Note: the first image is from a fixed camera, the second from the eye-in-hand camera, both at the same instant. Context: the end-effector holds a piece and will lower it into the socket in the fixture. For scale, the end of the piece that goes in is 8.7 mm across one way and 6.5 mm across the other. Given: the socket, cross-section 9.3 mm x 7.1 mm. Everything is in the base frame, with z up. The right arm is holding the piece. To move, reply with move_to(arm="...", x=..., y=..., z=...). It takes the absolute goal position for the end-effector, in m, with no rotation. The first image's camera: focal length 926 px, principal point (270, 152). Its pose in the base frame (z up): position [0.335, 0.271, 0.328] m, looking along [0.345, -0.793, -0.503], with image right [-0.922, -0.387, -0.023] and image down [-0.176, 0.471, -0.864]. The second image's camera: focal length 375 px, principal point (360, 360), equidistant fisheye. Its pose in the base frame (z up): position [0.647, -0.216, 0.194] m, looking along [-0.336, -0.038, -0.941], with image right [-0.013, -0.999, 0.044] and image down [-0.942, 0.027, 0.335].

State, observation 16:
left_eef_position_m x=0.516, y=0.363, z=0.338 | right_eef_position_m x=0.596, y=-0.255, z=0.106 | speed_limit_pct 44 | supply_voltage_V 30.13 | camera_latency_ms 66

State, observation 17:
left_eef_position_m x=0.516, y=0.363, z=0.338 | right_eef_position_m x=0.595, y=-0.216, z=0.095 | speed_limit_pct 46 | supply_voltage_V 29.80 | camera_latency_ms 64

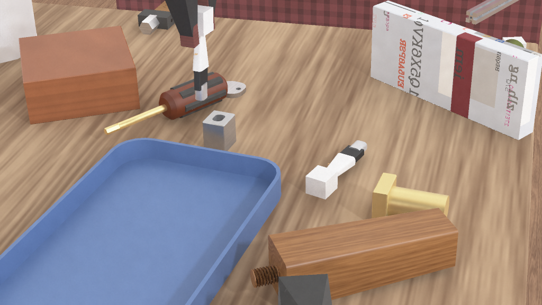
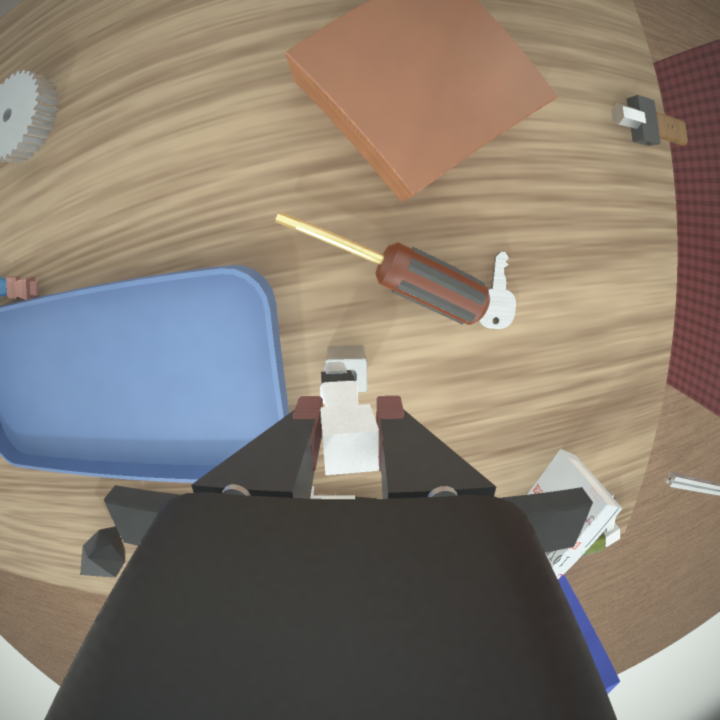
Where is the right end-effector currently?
x=0.595, y=-0.216, z=0.095

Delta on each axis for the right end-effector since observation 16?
x=-0.001, y=0.039, z=-0.011
